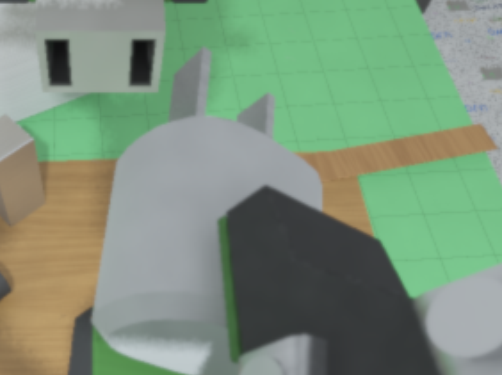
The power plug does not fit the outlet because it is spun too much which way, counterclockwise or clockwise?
clockwise
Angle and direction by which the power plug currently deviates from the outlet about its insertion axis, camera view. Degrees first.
31.9° clockwise
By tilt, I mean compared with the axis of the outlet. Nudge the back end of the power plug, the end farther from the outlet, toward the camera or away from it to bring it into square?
Toward the camera
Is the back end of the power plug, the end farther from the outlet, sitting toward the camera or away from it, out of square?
Away from it
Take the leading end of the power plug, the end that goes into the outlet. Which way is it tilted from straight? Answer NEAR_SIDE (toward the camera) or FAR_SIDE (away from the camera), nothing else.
NEAR_SIDE
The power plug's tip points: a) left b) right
b
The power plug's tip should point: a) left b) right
a
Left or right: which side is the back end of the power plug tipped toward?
Left
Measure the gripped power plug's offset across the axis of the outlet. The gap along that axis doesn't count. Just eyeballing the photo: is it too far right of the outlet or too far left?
It's too far right.
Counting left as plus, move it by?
18 mm
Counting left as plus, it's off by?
-18 mm
